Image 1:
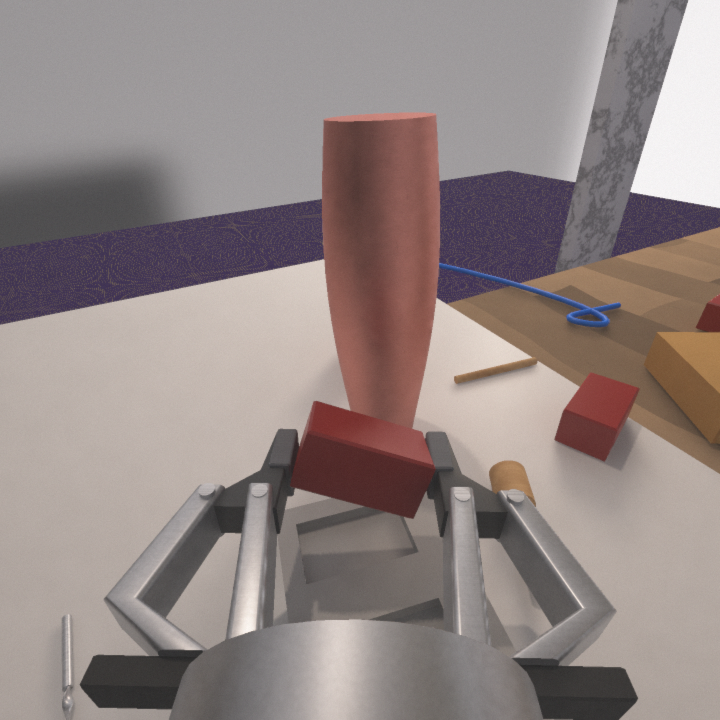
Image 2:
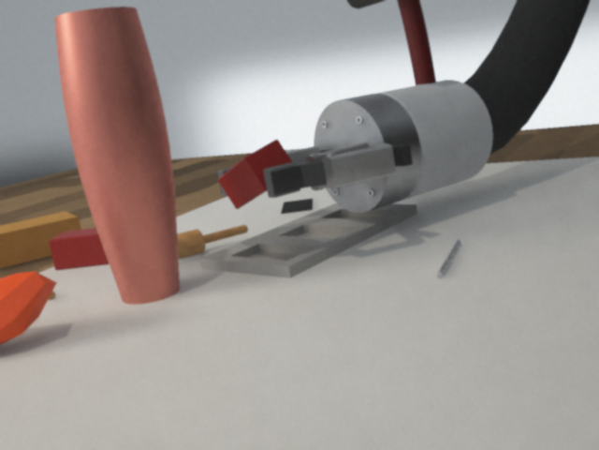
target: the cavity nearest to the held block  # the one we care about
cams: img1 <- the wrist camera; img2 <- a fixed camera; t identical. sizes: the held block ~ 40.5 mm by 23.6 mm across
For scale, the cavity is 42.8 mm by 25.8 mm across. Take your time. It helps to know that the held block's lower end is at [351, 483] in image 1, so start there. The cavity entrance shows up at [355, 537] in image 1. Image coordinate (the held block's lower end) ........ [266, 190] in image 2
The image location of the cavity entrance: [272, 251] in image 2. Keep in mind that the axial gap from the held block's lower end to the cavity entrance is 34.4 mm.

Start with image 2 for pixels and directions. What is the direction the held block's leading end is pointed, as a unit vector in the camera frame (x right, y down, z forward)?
[0.53, 0.84, 0.06]
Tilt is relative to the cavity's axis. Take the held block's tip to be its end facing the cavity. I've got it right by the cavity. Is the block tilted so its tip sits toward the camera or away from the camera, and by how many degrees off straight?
Tip toward the camera, 10.2°
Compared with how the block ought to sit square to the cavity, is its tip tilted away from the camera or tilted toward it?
Toward it
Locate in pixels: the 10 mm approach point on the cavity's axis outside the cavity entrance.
[269, 234]
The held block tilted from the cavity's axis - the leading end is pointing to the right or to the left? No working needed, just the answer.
right
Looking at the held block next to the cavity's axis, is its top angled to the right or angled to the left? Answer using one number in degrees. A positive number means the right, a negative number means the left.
-23.8
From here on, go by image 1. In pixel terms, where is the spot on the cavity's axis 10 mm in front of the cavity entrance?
[353, 521]
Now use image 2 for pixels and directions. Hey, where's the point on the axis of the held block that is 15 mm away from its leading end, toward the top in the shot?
[251, 168]
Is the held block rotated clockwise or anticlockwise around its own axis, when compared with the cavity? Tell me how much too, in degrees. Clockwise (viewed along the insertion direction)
clockwise, 16.4°
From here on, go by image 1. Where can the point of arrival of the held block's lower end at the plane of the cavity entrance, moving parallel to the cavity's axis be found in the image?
[356, 543]
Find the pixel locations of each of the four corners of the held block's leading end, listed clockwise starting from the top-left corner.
[300, 451], [401, 479], [409, 518], [292, 487]
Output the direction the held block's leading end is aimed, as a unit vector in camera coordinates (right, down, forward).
[-0.31, 0.90, 0.31]
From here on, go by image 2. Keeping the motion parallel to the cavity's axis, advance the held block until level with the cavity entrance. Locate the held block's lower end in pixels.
[275, 250]
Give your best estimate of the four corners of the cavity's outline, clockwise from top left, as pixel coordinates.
[229, 255], [259, 243], [316, 246], [287, 260]
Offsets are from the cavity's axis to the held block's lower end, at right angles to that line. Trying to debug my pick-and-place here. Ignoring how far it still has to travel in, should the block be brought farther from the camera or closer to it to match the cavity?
Closer
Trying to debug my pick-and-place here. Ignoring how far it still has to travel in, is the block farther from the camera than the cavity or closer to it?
Farther
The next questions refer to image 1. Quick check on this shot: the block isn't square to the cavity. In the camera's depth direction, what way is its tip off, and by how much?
Toward the camera, 14.2°
